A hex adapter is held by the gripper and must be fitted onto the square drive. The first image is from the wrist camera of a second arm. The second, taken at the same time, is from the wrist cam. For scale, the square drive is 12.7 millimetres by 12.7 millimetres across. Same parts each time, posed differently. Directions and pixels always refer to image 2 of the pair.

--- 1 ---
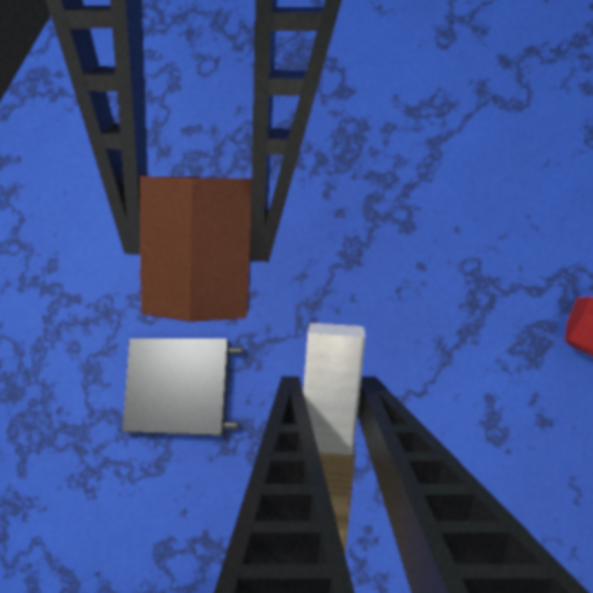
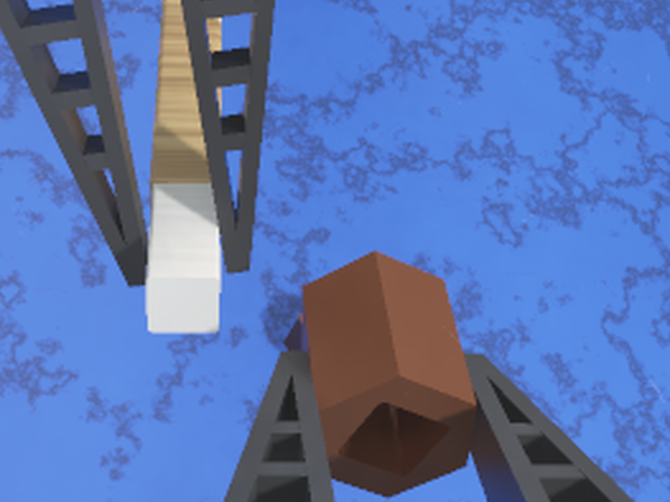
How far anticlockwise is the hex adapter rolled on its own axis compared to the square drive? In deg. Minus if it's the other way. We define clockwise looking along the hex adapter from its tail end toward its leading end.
-26
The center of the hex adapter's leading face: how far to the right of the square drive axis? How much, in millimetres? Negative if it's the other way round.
32.7
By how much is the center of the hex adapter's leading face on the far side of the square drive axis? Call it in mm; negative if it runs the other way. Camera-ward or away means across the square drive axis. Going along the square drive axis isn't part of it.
2.4
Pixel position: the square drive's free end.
(183, 305)

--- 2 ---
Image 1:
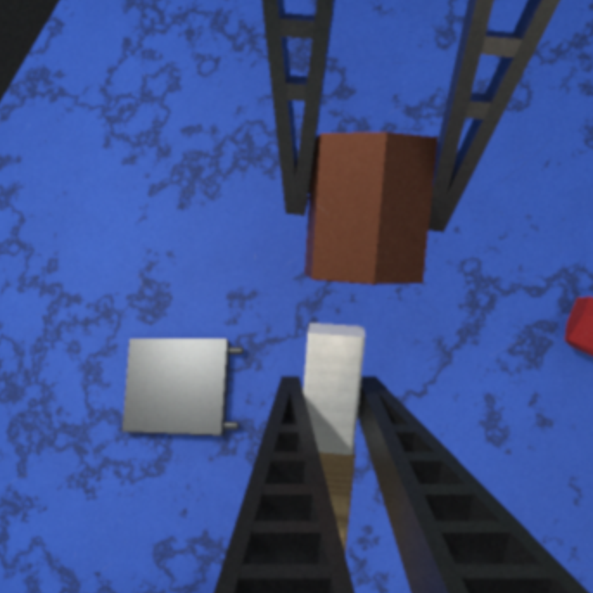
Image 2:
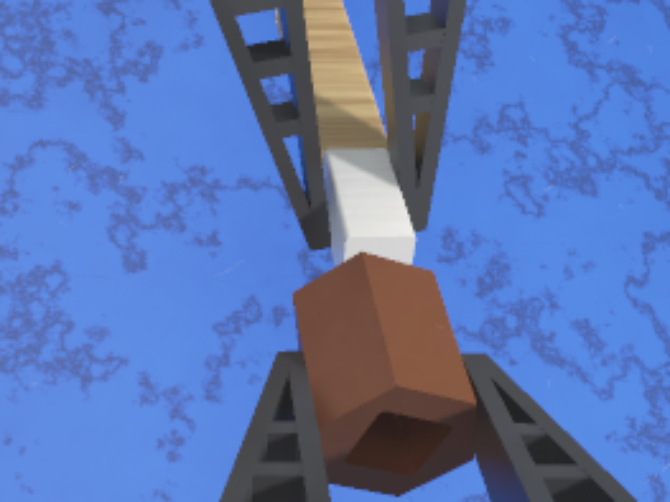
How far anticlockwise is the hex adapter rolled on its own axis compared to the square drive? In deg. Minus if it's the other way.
-21
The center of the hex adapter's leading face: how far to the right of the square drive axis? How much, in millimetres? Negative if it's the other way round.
-4.3
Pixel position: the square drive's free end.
(377, 264)

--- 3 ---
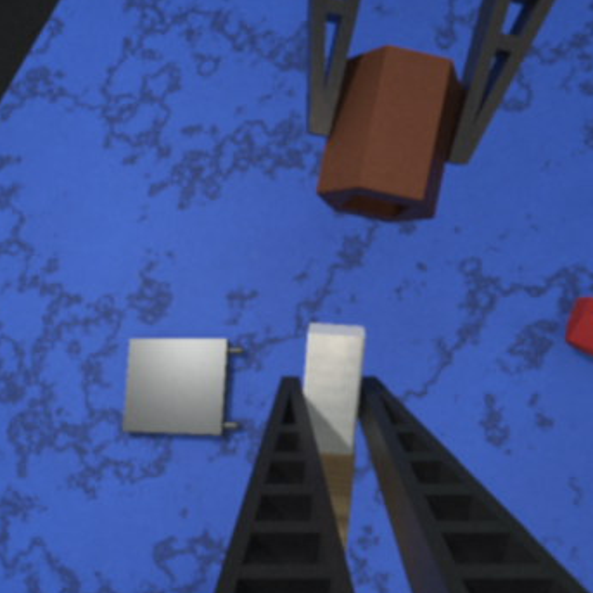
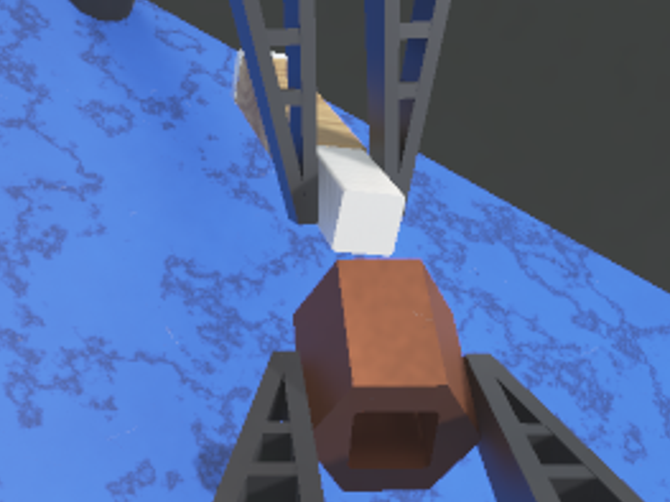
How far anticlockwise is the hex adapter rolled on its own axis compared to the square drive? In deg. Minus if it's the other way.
11
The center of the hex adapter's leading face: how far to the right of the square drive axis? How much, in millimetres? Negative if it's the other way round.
-7.0
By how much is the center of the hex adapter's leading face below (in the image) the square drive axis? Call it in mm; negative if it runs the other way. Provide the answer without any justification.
5.0
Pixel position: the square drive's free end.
(368, 223)
